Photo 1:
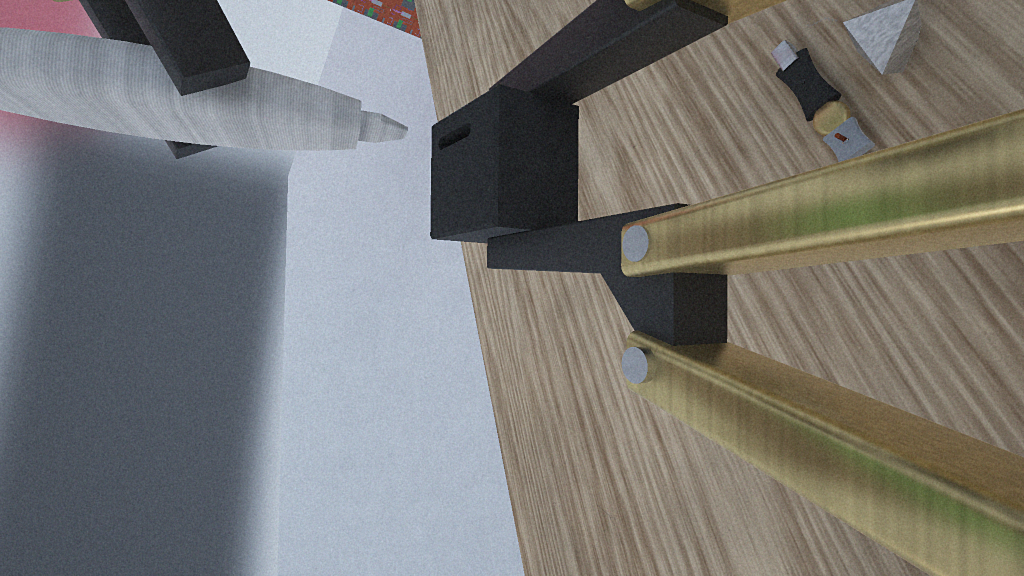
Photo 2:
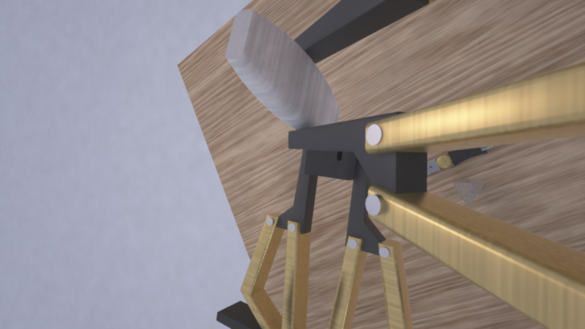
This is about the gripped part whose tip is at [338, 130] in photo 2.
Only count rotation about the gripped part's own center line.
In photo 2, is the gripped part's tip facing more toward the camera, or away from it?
away
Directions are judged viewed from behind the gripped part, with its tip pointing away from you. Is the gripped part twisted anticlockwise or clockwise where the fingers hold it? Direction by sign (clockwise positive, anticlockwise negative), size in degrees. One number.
4
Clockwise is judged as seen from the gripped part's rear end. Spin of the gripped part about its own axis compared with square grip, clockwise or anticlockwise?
clockwise
